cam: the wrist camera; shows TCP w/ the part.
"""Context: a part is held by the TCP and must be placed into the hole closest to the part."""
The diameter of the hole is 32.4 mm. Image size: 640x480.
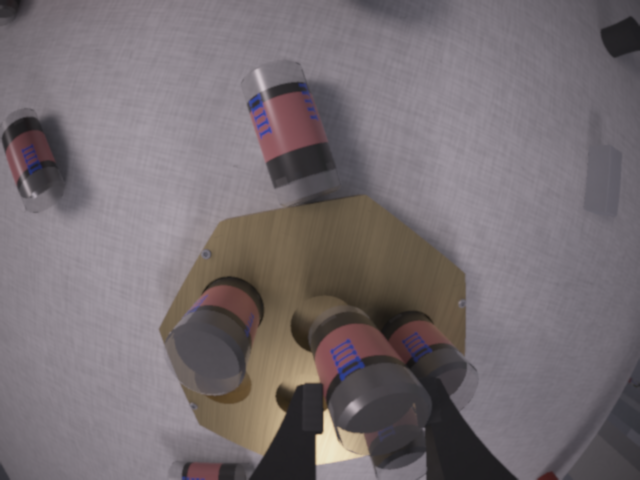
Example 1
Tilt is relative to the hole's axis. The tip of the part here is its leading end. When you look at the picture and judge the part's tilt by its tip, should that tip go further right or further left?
The tip should go further right.
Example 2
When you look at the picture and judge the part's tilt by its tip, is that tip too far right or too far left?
The tip is too far left.
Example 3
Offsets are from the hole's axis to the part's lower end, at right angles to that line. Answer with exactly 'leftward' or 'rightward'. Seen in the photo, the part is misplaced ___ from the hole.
rightward
